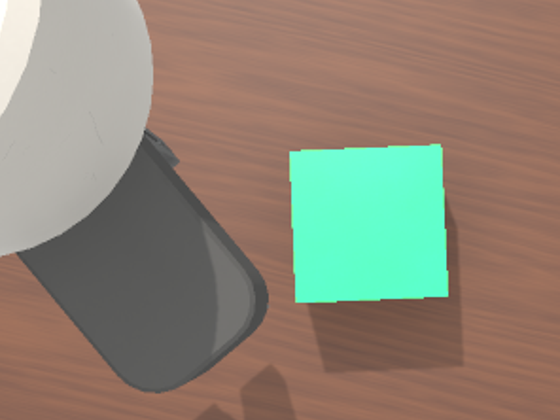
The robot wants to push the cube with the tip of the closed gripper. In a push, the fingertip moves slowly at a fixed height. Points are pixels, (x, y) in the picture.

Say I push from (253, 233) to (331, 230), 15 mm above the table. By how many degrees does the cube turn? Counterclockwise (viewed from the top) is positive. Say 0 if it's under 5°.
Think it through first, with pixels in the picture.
In the picture, it goes mostly right.
The center of mass is at (369, 227).
The push's line passes through the center of mass.
Pushing right, through the center of mass, slides it with almost no turn.
Answer: 0
